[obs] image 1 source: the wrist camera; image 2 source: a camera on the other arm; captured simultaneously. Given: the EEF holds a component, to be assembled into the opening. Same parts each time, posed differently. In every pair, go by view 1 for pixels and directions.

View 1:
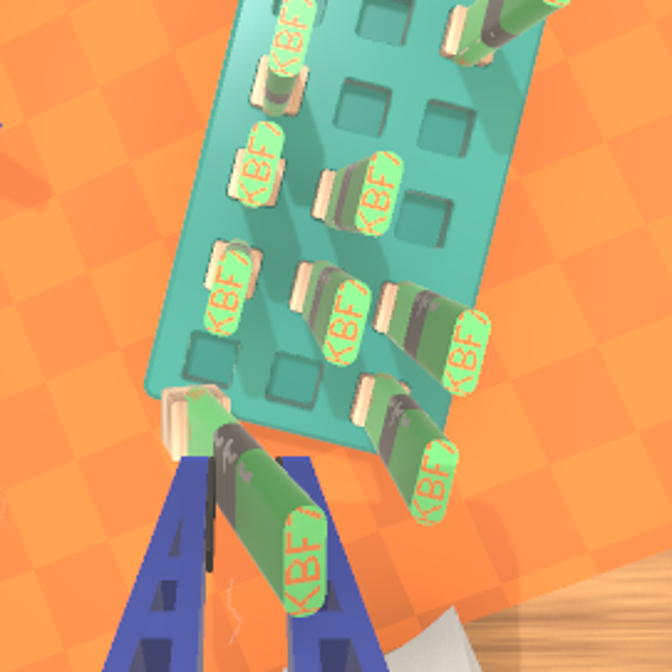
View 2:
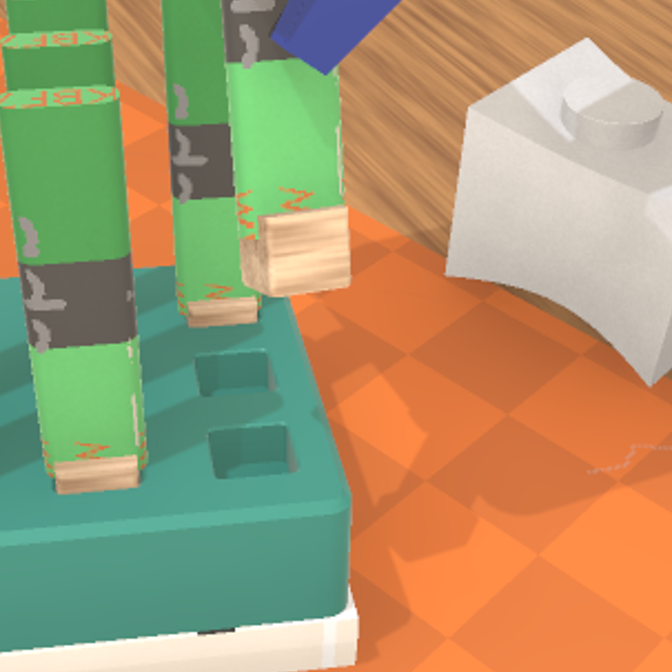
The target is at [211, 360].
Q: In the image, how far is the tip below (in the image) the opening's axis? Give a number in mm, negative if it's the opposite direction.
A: 5.3
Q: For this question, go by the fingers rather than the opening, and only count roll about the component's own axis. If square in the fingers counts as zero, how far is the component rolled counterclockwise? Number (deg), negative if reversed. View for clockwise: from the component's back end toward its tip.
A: -1
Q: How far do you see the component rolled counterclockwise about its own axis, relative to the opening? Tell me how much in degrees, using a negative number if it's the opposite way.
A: 14
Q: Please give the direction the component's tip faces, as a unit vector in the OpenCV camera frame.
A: [-0.31, -0.06, 0.95]

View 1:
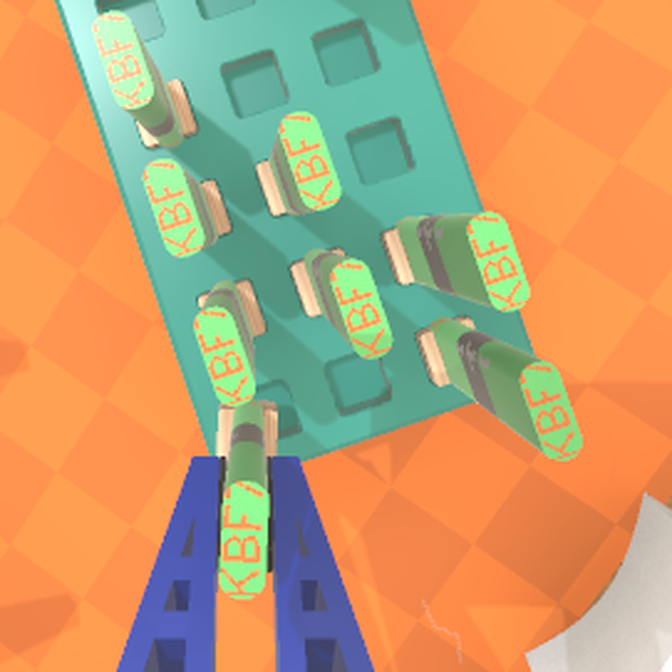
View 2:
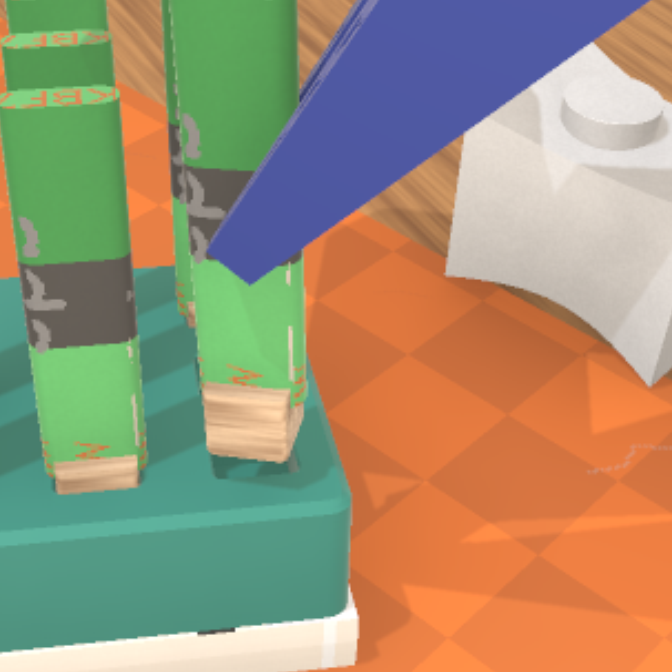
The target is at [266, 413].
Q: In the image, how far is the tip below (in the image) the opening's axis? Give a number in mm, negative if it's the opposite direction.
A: 1.5
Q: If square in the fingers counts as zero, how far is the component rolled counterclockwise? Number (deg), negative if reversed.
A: -3
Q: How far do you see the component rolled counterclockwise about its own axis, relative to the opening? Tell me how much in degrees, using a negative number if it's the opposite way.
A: -22
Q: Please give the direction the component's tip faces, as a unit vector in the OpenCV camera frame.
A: [0.01, 0.05, 1.00]

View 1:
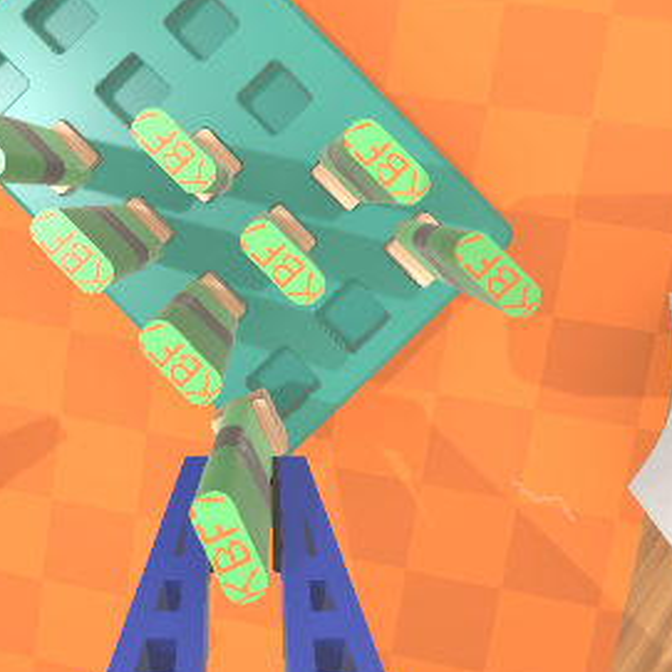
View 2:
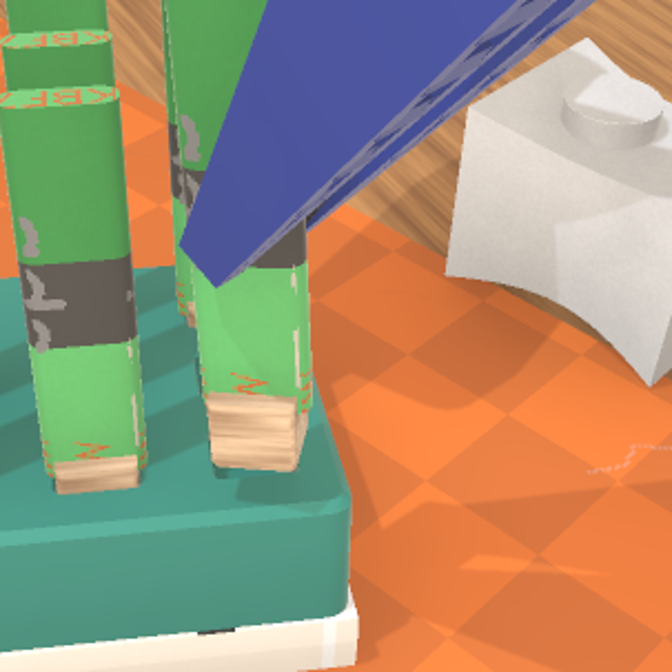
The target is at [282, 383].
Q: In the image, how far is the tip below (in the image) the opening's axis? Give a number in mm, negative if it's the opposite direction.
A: 6.5
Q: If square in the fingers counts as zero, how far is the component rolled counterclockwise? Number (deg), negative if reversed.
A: 26
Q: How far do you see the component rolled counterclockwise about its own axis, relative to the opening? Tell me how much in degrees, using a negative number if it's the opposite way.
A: -19
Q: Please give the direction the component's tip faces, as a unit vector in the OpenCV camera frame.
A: [0.05, 0.02, 1.00]

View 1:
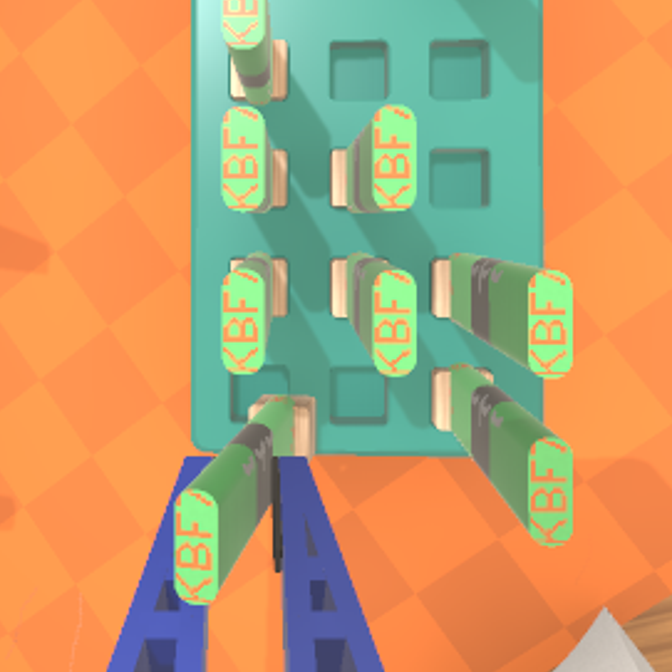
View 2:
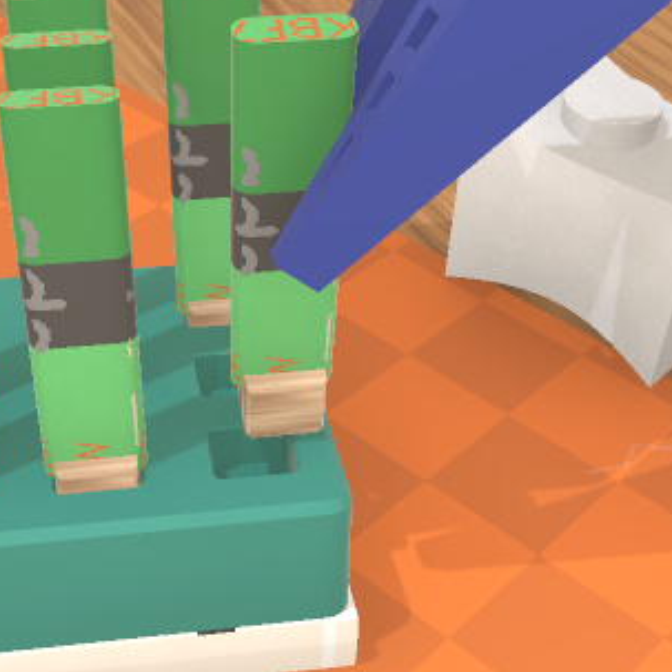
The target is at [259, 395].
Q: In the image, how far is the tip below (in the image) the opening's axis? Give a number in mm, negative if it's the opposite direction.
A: 4.9
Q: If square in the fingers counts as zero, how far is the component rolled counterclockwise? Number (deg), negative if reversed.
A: 0
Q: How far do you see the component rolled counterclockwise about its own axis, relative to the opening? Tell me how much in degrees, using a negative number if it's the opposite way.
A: 0
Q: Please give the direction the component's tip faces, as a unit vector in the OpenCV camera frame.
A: [0.24, 0.01, 0.97]

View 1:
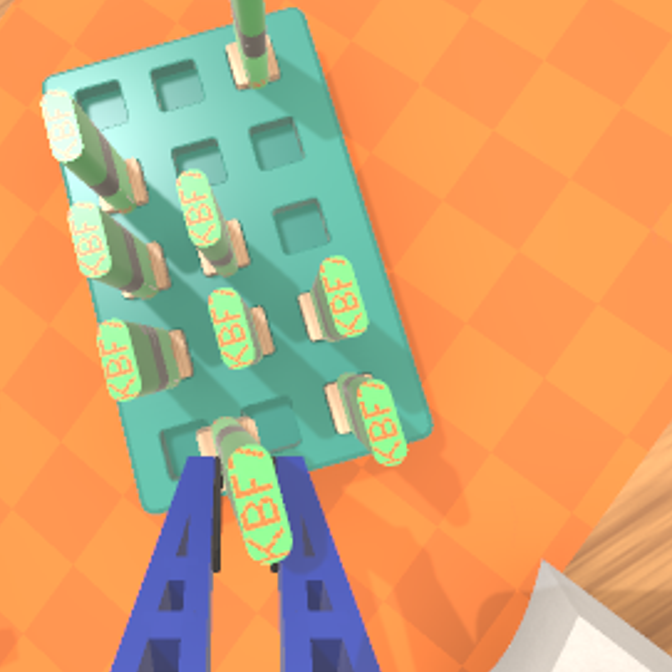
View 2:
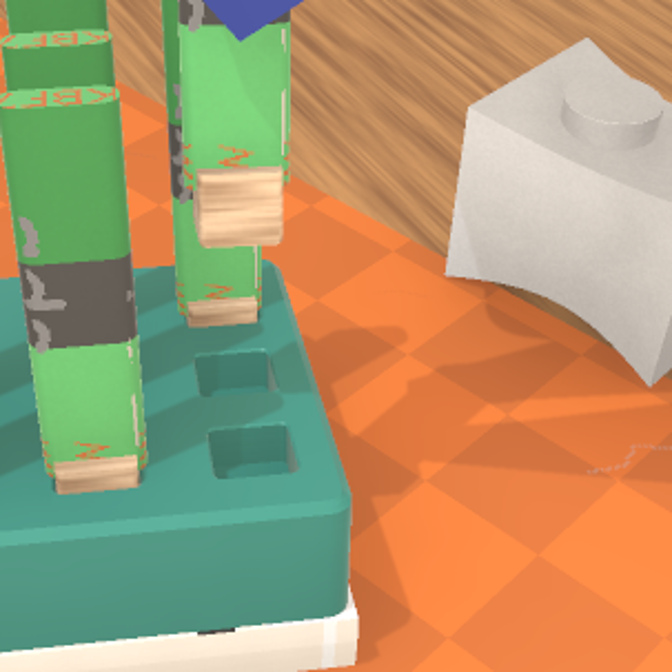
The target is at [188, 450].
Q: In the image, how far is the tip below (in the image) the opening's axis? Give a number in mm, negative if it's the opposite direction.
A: -3.4
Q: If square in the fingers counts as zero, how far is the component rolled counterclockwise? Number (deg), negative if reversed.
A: 15
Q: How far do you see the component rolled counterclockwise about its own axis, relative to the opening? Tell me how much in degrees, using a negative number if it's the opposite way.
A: -1
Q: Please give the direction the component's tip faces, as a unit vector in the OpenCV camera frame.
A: [-0.08, 0.19, 0.98]
